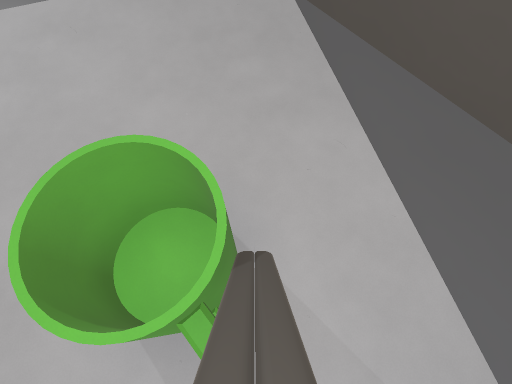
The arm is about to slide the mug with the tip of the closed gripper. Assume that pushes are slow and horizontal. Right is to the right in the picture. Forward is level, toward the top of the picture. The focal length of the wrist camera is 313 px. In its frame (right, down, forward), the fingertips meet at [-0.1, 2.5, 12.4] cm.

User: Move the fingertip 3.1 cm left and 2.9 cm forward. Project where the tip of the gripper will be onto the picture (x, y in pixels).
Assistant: [182, 187]

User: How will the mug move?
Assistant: It slides, and turns counterclockwise by about 30° (seen from above).

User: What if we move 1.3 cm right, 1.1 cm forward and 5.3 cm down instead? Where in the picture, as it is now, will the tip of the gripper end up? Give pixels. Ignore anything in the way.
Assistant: [277, 254]

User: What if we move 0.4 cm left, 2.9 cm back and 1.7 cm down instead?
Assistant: [244, 332]

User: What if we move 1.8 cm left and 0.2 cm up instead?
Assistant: [209, 254]
